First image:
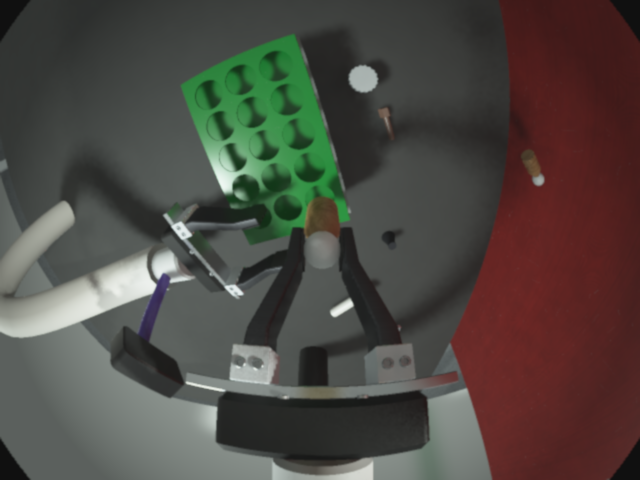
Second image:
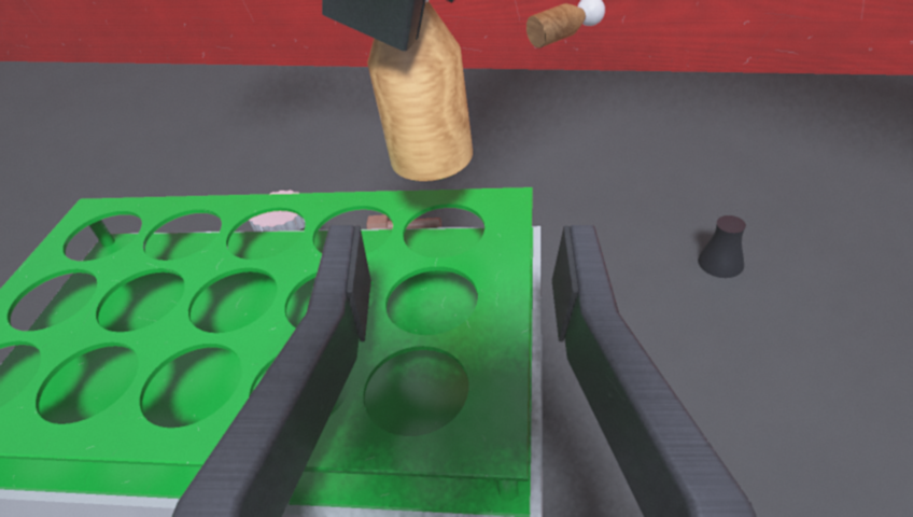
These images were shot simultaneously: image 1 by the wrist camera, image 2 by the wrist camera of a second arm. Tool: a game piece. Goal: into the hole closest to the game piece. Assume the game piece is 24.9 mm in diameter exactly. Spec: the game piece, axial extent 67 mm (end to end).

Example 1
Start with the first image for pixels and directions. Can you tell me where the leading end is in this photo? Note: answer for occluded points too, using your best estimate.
(322, 210)
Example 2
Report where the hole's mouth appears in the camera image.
(319, 199)
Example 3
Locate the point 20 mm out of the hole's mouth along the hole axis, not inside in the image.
(319, 208)
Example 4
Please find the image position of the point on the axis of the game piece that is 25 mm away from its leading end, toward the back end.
(322, 225)
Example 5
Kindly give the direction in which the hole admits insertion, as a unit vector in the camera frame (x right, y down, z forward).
[0.00, -0.54, 0.84]
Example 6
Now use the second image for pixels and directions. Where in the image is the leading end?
(431, 157)
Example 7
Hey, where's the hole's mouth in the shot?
(443, 229)
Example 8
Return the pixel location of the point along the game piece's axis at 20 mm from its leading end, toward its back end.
(421, 97)
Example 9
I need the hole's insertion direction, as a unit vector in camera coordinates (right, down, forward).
[0.11, 0.73, 0.68]
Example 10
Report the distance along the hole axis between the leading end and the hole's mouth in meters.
0.027 m
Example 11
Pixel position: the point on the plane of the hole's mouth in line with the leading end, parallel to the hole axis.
(442, 224)
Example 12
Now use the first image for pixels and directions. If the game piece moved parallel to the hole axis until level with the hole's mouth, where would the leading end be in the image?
(322, 197)
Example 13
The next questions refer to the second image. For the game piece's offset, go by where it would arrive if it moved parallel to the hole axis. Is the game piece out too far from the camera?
Yes
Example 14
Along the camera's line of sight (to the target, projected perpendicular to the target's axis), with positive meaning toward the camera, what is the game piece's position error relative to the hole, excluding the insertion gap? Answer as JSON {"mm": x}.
{"mm": -3}
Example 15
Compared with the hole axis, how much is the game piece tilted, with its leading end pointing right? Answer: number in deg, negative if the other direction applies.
1
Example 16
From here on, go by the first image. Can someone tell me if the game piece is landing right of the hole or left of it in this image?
It's landing right of it.
